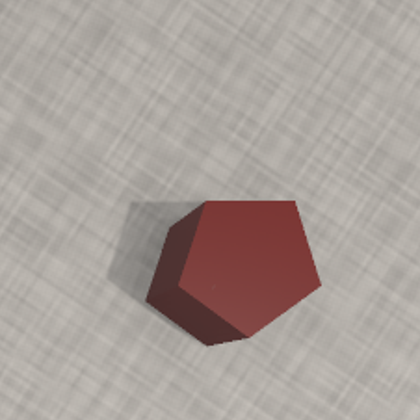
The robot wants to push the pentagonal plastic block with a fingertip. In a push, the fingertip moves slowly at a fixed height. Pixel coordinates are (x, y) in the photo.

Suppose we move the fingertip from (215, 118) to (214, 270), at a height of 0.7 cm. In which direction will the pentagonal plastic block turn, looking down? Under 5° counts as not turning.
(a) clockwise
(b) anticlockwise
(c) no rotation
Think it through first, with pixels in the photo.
In the photo, it goes mostly down.
The center of mass is at (227, 272). Projected to the push's height, it's at (214, 277).
The push's line passes through the center of mass.
Pushing down, through the center of mass, slides it with almost no turn.
Answer: c
